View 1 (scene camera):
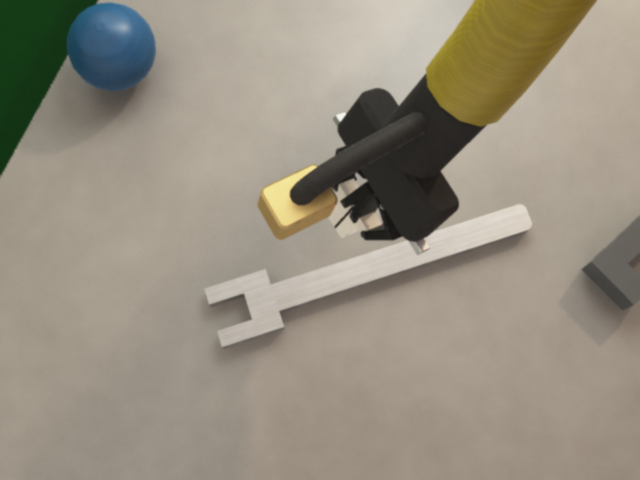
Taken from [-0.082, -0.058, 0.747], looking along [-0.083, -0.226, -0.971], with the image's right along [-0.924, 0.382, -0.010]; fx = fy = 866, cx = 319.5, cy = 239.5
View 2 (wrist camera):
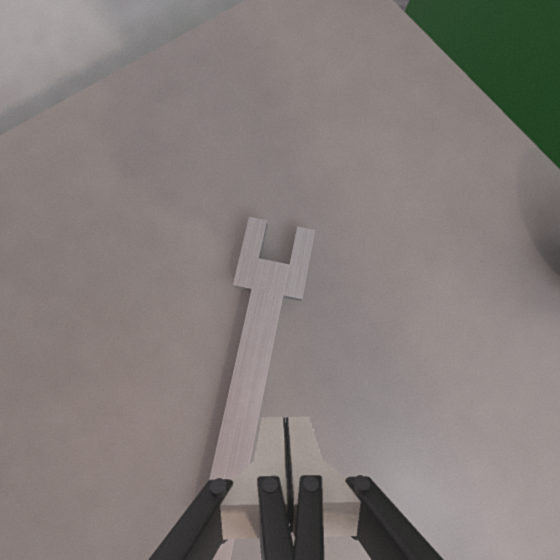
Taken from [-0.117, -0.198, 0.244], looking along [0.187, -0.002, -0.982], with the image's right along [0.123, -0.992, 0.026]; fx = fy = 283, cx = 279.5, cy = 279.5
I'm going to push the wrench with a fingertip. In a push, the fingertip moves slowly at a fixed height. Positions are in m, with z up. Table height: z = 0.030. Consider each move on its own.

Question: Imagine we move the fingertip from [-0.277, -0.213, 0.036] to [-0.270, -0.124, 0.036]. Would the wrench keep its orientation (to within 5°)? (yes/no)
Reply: no

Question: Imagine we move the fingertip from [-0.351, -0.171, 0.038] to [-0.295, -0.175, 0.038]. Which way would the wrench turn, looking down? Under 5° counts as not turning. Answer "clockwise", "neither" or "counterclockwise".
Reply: neither

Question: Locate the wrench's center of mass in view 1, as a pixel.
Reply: [358, 272]
